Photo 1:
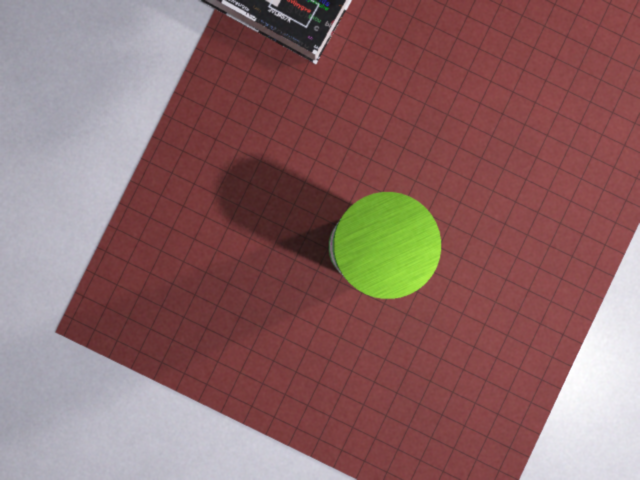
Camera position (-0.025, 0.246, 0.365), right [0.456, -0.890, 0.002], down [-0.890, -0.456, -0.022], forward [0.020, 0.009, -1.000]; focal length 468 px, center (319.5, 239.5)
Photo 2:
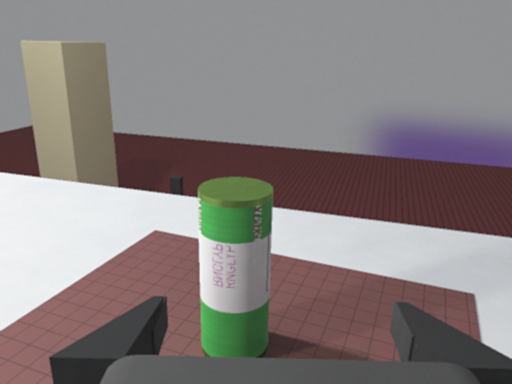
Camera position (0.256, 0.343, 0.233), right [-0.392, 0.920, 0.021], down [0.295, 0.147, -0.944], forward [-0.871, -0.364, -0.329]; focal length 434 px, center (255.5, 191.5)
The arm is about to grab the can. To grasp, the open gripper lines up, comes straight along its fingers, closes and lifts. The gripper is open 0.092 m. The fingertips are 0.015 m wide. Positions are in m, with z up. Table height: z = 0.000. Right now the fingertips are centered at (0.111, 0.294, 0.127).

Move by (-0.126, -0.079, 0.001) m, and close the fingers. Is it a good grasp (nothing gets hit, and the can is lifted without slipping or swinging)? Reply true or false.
true
